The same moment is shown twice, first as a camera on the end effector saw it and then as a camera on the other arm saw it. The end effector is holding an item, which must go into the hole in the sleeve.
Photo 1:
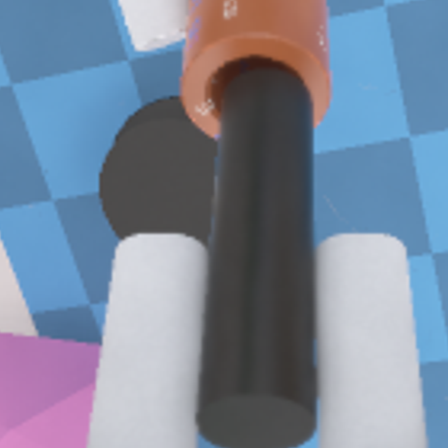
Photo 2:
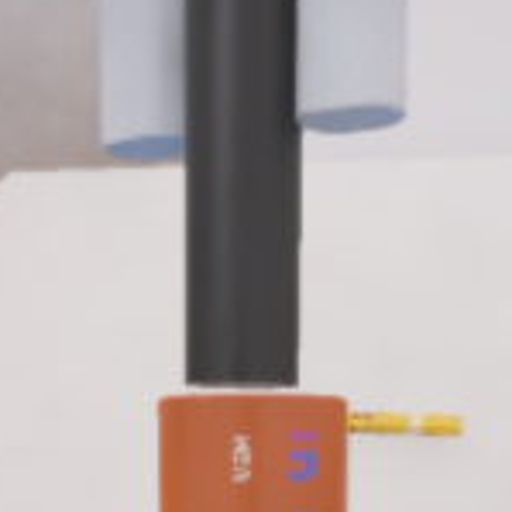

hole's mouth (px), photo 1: (255, 96)
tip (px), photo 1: (267, 104)
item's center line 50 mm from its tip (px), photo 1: (258, 368)
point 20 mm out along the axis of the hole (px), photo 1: (253, 185)
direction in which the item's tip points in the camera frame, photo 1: [0.01, -0.77, 0.63]
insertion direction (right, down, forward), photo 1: [0.00, -0.77, 0.64]
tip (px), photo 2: (241, 386)
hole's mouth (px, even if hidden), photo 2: (253, 398)
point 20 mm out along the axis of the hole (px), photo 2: (252, 235)
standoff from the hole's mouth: 1.6 mm
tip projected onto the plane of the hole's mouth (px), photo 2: (241, 398)
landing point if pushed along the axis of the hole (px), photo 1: (267, 97)
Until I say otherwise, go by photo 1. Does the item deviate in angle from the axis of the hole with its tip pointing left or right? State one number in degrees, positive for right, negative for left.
0.8
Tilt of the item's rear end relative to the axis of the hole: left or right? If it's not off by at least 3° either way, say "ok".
ok
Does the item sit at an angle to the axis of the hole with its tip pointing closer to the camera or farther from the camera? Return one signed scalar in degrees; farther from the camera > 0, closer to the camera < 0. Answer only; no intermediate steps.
-0.2
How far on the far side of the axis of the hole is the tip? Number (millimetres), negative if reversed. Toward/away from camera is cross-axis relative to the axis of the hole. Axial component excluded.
0.3
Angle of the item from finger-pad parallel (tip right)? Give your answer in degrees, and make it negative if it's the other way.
0.8
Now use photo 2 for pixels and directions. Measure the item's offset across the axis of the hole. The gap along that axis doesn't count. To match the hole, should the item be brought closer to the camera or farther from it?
Closer
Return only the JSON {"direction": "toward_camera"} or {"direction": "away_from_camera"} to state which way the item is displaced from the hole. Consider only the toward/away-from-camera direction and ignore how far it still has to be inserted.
{"direction": "away_from_camera"}
